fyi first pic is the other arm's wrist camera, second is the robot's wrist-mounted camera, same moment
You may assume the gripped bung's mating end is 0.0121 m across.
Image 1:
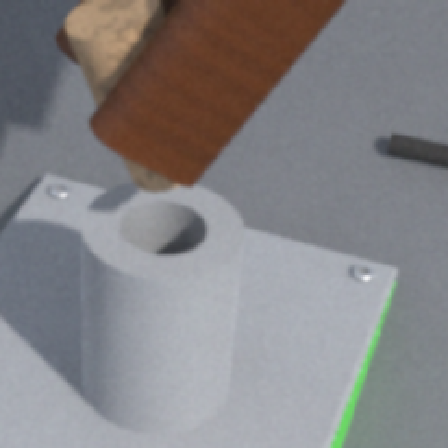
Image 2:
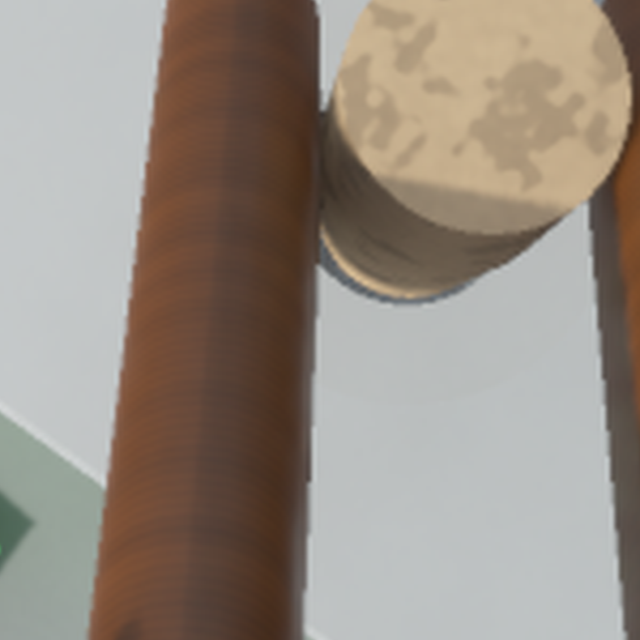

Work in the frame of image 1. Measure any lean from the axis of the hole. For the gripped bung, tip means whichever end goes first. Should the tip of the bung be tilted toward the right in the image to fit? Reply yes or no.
no
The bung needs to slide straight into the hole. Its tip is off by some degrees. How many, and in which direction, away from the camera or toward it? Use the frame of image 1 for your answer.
2.3 degrees, toward the camera.
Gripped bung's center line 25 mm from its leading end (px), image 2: (486, 88)
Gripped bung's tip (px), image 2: (407, 206)
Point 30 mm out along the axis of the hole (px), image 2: (411, 249)
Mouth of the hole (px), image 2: (407, 189)
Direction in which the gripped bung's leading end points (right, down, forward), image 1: [0.22, 0.69, 0.69]
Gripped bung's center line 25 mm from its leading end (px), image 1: (112, 12)
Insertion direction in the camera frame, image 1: [-0.10, 0.68, 0.72]
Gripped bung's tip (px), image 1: (166, 172)
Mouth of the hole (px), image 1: (163, 227)
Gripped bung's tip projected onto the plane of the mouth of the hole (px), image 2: (406, 189)
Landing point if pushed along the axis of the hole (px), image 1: (163, 227)
